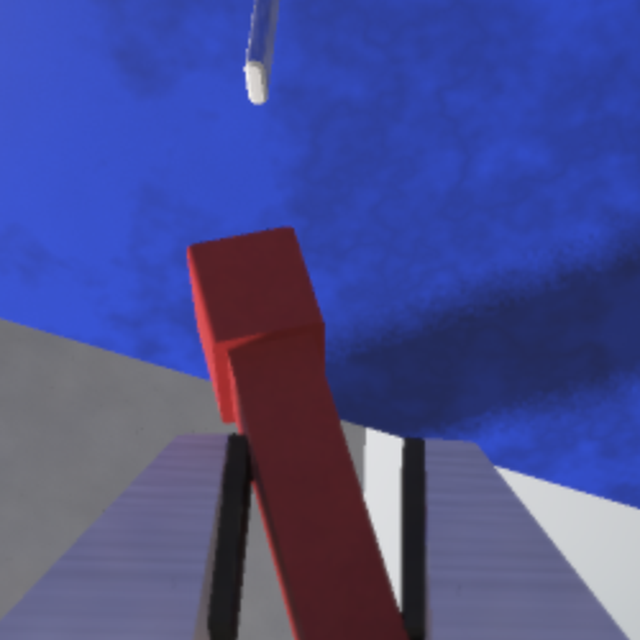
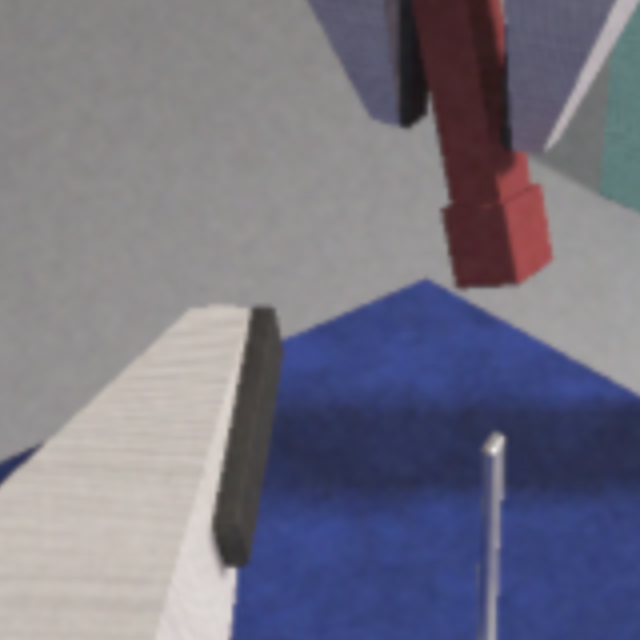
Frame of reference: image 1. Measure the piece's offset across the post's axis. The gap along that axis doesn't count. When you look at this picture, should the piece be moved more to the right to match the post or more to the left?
left
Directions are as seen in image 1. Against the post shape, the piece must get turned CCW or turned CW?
CCW
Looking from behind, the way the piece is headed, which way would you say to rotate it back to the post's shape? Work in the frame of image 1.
Counterclockwise.
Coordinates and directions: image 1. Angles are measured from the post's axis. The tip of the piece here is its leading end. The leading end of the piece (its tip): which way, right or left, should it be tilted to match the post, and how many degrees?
Right, 18°
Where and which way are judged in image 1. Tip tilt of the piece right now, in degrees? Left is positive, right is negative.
+18°
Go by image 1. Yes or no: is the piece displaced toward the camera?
No
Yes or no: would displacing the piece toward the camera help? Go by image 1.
Yes
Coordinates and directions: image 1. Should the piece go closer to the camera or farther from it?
Closer
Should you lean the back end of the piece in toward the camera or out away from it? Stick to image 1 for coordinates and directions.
toward
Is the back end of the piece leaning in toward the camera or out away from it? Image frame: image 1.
away
